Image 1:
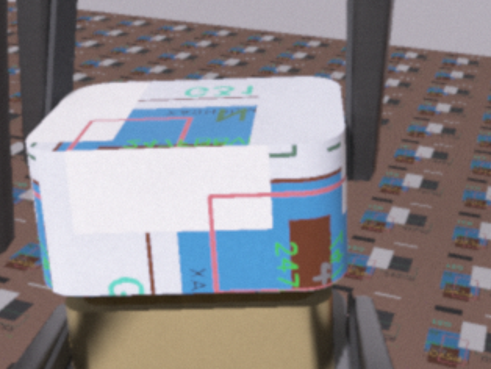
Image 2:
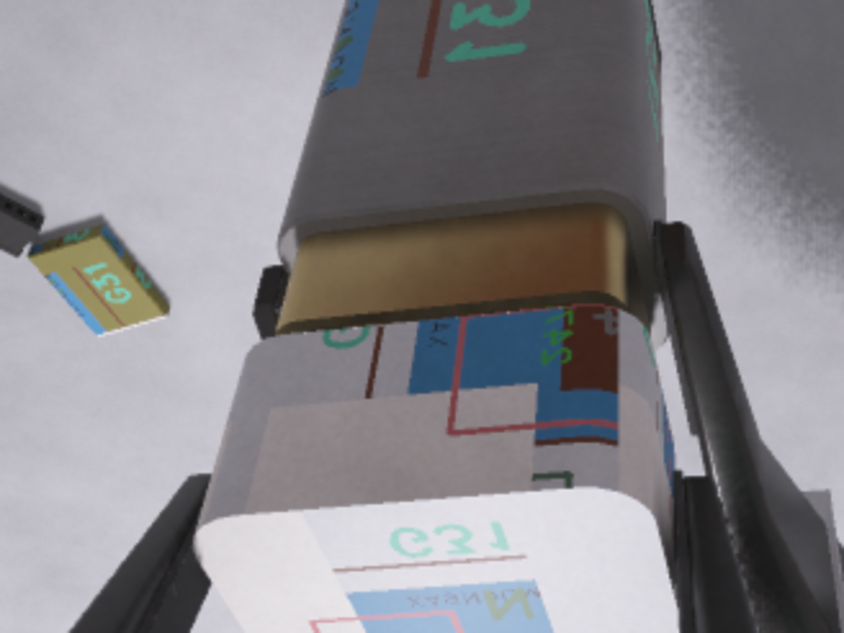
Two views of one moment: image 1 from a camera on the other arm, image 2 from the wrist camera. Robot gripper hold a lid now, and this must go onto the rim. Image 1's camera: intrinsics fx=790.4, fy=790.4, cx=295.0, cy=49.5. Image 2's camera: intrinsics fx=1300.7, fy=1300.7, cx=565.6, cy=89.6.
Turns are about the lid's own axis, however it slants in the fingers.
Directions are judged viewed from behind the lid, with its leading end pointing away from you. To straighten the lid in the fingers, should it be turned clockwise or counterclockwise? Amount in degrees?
clockwise, 8°
